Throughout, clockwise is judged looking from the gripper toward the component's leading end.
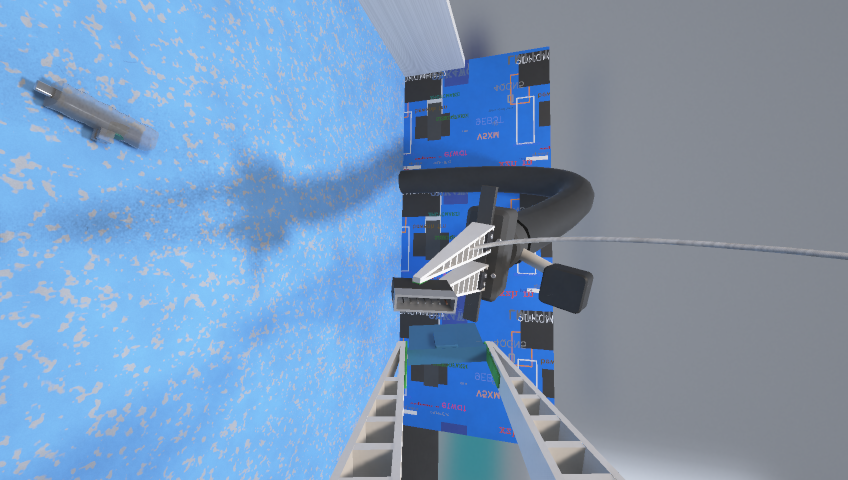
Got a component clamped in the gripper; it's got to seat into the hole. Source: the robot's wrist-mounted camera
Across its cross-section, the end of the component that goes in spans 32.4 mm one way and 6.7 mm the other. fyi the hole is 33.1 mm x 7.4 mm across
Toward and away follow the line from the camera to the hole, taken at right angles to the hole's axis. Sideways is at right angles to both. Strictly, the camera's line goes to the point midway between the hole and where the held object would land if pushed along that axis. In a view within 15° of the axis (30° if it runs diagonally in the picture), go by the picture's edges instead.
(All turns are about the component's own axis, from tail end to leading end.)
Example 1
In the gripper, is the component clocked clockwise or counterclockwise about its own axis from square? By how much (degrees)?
3° counterclockwise

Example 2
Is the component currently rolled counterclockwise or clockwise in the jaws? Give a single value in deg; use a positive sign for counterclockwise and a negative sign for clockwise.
+3
